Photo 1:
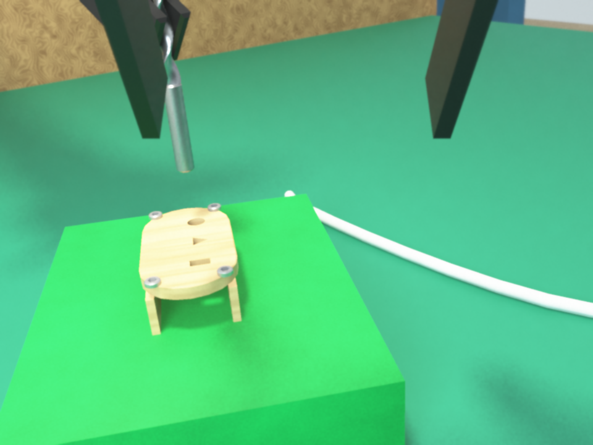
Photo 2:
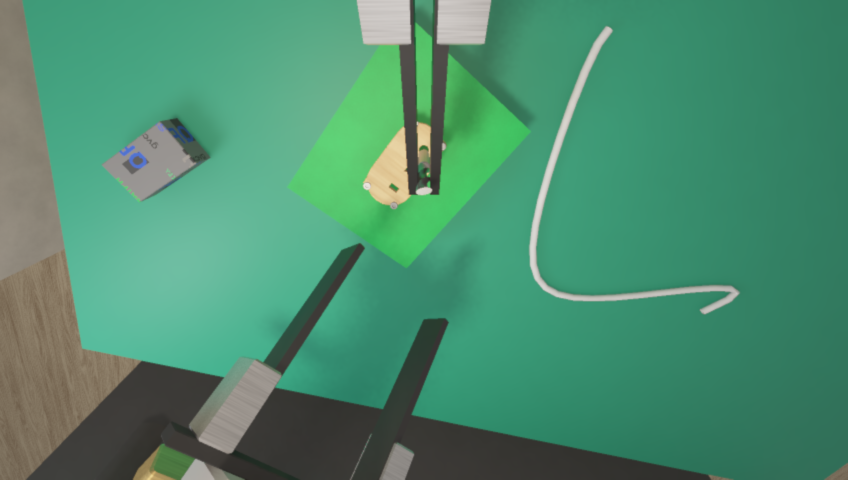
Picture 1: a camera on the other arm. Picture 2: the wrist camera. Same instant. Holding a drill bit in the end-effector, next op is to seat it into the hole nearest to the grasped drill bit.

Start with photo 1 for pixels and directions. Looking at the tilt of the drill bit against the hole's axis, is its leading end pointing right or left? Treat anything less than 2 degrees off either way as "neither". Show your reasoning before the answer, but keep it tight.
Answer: Leading end at (185, 169)
50 mm back along its center line: (165, 47)
If it were straight, that would be at (166, 47)
The difference has a component of 1.0 px left
At about 2.65 px/mm, that's 1.0 / 2.65 = 0.4 mm
Its back end leans asin(0.4 / 50) = 0° that way
Answer: neither
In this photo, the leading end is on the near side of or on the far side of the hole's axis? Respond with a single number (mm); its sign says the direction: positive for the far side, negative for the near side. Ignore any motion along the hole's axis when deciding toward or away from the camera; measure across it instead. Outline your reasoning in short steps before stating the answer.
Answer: Leading end at (185, 169), hole at (196, 221)
Gap along the axis ≈ 23.6 mm
Pushed straight in, it lands at (193, 221)
Its miss has a component of 1.1 px to the far side
Scale that way ≈ 0.95 px/mm
Offset = 1.1 / 0.95 = 1.2 mm
Answer: 1.2
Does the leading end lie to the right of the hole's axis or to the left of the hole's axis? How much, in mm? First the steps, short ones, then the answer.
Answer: Leading end at (185, 169), hole at (196, 221)
Gap along the axis ≈ 23.6 mm
Pushed straight in, it lands at (193, 221)
Its miss has a component of 2.2 px left
Scale that way ≈ 2.34 px/mm
Offset = 2.2 / 2.34 = 0.9 mm
Answer: 0.9 mm left
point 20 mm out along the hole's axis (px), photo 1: (189, 178)
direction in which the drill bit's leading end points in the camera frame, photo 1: [0.08, 0.90, 0.43]
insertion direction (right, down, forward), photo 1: [0.07, 0.90, 0.43]
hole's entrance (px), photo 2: (423, 150)
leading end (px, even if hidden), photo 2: (424, 154)
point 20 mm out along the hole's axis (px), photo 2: (424, 156)
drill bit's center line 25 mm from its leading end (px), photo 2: (424, 163)
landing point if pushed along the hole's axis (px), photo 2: (423, 148)
